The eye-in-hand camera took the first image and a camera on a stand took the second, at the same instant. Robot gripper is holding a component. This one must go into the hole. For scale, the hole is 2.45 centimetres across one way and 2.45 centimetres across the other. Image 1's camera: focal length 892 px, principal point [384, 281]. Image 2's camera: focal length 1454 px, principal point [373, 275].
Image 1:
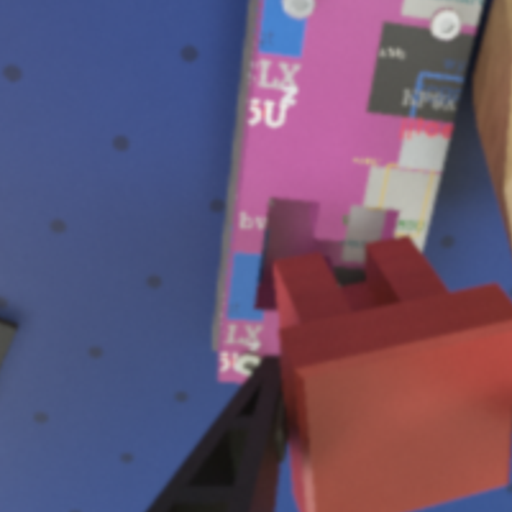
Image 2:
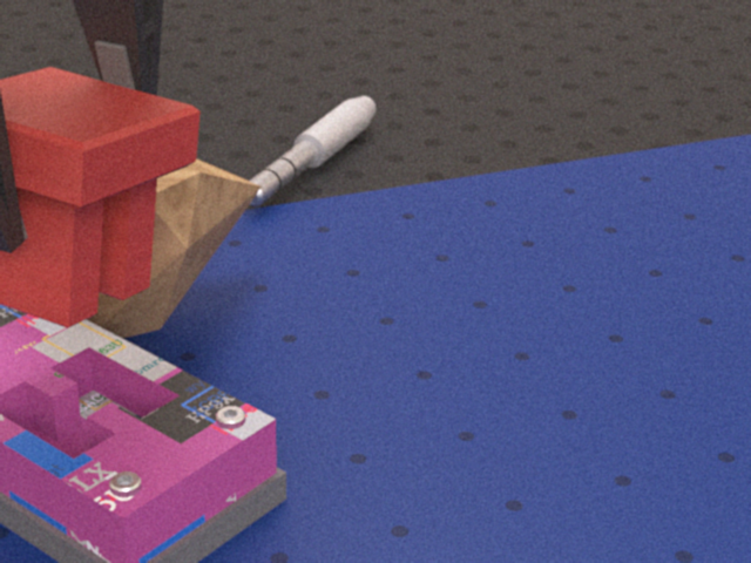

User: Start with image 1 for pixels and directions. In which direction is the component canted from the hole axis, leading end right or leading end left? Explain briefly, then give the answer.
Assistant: Leading end at [343, 302]
30 mm back along its center line: [405, 418]
If it were straight, that would be at [370, 420]
The difference has a component of 35.4 px right
At about 7.09 px/mm, that's 35.4 / 7.09 = 5.0 mm
Its rear end leans asin(5.0 / 30) = 10° that way, so its leading end points left
Final answer: left
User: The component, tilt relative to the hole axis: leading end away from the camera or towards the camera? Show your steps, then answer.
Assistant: If it were straight, the component would be seen about 34° from end-on
It's seen about 38° from end-on
Its rear end leans 38 - 34 = 4° away from the camera, so its leading end points towards the camera
Final answer: towards
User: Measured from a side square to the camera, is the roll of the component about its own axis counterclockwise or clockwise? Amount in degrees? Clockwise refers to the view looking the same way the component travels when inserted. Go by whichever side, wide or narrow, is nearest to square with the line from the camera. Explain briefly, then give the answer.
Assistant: Across its leading end, its midline runs from [281, 315] to [404, 290]
Square to the camera, that would run from [287, 333] to [400, 272]
So it's rolled about 20° clockwise
Final answer: clockwise, 20°
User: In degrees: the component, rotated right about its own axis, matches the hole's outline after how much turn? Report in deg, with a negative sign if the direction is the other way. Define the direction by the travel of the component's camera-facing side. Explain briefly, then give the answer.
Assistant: Across its leading end, its midline runs from [281, 315] to [404, 290]
Matched to the hole, that would run from [281, 304] to [402, 301]
So it's rolled about 12° left
Final answer: 12
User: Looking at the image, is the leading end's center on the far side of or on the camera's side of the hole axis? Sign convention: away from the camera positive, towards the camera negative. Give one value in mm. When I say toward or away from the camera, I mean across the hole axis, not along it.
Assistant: -3.9
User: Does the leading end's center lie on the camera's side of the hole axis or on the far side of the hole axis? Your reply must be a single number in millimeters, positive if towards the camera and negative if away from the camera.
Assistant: 3.9
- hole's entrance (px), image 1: [325, 260]
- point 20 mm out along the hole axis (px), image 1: [337, 320]
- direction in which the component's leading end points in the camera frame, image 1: [-0.33, -0.53, 0.78]
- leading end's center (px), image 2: [56, 290]
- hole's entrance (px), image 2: [81, 399]
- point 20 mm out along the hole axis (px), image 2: [71, 303]
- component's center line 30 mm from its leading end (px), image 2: [64, 124]
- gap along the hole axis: 20.8 mm
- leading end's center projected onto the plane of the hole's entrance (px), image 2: [67, 390]
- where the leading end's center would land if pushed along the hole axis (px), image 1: [330, 241]
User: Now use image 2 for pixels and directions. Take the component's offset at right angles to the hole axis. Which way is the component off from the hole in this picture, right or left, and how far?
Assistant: Left, 2.3 mm
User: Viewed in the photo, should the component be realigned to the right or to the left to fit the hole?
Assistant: Right
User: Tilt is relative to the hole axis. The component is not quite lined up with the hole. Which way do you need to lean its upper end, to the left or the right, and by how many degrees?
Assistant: To the left, 8°
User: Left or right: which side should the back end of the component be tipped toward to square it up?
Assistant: Left
